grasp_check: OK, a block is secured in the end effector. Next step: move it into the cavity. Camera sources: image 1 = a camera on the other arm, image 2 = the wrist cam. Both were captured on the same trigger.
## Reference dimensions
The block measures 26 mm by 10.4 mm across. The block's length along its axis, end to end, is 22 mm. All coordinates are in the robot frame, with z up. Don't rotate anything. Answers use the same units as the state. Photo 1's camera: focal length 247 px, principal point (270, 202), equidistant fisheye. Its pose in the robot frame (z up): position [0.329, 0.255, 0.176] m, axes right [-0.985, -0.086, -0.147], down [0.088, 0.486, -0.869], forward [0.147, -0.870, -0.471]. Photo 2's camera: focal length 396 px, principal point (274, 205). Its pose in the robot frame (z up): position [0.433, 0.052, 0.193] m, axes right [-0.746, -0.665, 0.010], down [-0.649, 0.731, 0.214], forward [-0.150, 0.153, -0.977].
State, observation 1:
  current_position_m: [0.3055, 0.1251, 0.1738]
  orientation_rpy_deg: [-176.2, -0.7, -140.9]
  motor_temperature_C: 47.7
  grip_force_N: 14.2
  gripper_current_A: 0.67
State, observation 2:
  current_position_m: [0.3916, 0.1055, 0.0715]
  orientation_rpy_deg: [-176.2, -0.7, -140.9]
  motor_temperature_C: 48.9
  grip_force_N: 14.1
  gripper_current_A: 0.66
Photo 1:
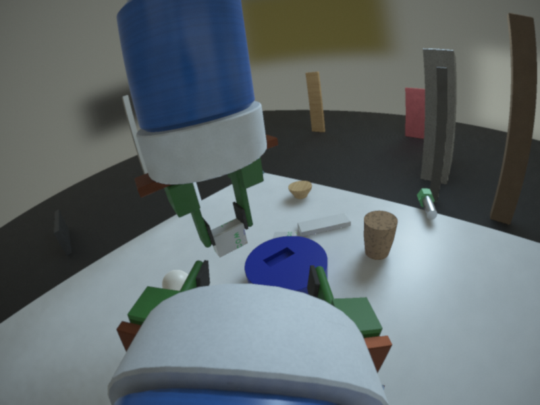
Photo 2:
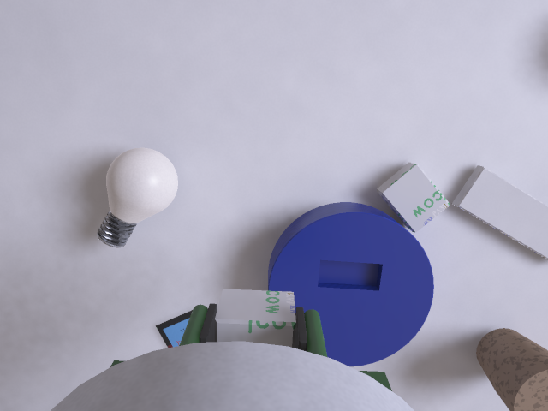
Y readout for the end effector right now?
0.1055

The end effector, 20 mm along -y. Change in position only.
[0.0000, -0.0200, 0.0000]
